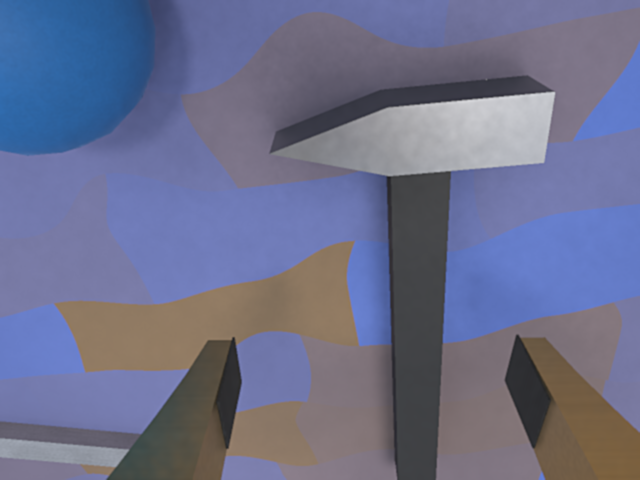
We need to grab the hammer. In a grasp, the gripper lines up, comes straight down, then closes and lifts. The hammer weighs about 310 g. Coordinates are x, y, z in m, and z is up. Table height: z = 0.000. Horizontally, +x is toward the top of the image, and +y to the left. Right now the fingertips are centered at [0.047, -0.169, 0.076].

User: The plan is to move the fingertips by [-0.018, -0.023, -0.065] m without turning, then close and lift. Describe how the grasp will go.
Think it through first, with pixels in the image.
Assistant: Open fingertips: [327, 273] and [504, 271]
Their height above the table: 0.012 m
Way in: clear.
The fingers overlap it by 0.005 m from their tips.
Width at the pads: 0.020 m
Once gripped, the pads press on it head-on.
Weight: about 310 g
Center of mass: [425, 165], 0.045 m horizontally from the middle of where it's gripped
The pads can hold that.
Answer: It's held firmly, and lifts cleanly.

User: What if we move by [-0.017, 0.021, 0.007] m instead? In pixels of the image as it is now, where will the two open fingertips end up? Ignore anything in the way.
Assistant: [163, 425] and [425, 424]

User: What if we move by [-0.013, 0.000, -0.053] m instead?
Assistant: [265, 279] and [454, 277]

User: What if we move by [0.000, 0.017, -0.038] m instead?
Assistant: [205, 275] and [418, 272]

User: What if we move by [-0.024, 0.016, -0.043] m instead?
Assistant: [219, 318] and [411, 316]

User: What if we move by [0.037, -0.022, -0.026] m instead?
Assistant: [324, 187] and [591, 183]

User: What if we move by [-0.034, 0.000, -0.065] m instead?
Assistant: [271, 303] and [440, 301]

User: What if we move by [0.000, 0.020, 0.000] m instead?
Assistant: [162, 359] and [431, 357]
